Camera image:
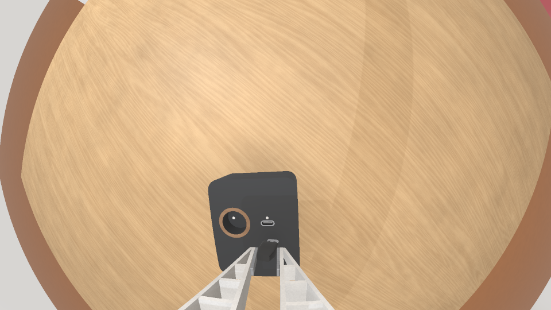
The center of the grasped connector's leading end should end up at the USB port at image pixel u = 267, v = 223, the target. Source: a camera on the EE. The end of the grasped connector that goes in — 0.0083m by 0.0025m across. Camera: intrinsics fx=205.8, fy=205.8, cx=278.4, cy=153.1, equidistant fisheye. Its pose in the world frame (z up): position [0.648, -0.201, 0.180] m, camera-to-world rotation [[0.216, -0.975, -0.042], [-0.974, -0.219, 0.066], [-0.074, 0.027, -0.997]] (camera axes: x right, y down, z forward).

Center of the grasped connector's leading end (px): [273, 240]
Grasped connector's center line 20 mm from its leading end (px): [265, 254]
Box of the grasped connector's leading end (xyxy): [267, 238, 278, 242]
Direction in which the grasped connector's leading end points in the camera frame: [0.24, -0.09, 0.97]
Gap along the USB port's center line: 1.7 mm
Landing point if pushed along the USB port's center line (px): [273, 239]
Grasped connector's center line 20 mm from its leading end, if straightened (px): [270, 253]

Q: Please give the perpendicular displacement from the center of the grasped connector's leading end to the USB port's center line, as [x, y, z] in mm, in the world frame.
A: [12.0, 6.9, 0.0]

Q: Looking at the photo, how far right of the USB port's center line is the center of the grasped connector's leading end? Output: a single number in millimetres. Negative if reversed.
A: 7.5

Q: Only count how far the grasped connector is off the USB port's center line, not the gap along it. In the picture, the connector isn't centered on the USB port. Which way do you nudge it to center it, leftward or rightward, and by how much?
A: Leftward, 7.5 mm

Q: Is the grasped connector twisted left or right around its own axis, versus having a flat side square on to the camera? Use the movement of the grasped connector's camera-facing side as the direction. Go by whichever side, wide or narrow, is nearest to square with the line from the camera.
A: Left

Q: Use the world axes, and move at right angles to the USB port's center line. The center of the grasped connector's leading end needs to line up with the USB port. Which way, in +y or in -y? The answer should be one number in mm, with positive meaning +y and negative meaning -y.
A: 6.9

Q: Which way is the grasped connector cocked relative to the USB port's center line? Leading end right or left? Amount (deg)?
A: Right, 8°

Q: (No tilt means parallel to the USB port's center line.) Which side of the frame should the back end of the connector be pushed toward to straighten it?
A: Right

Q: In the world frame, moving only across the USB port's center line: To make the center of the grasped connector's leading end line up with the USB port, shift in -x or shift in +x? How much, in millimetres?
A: +x, 12.0 mm

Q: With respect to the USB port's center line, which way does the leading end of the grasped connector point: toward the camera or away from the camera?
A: Toward

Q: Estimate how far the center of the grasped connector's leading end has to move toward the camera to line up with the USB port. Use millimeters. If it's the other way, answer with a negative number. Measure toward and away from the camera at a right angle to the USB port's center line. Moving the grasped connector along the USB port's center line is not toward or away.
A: 11.7

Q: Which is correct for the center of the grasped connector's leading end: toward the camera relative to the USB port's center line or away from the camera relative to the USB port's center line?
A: Away

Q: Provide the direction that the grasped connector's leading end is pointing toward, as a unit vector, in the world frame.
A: [0.10, -0.15, -0.98]
